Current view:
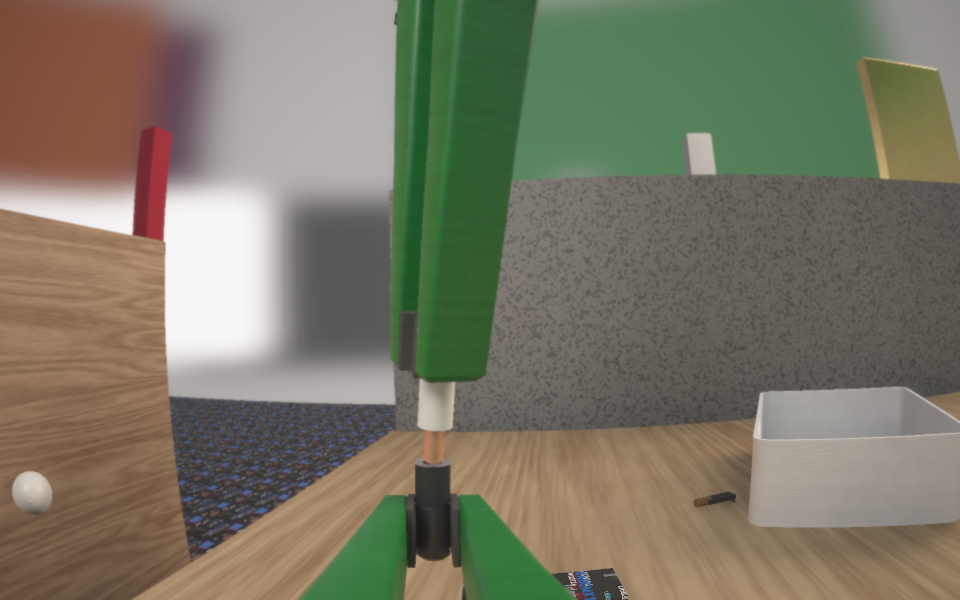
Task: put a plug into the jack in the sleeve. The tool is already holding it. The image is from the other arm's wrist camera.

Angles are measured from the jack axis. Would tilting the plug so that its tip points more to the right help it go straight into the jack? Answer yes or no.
yes

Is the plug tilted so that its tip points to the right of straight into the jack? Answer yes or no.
no

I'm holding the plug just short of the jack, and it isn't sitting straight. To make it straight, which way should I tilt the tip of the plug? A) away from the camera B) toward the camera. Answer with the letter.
B
